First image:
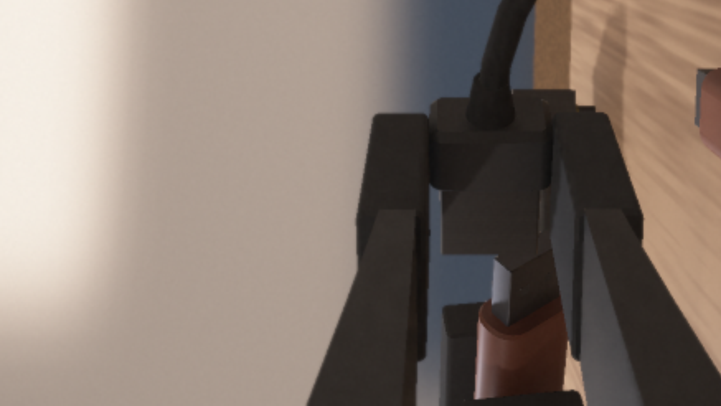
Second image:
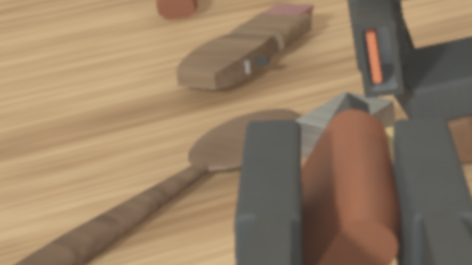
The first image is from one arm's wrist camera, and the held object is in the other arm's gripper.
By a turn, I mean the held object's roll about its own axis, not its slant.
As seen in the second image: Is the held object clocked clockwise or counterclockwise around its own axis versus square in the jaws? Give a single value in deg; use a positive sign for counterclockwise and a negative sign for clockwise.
-30
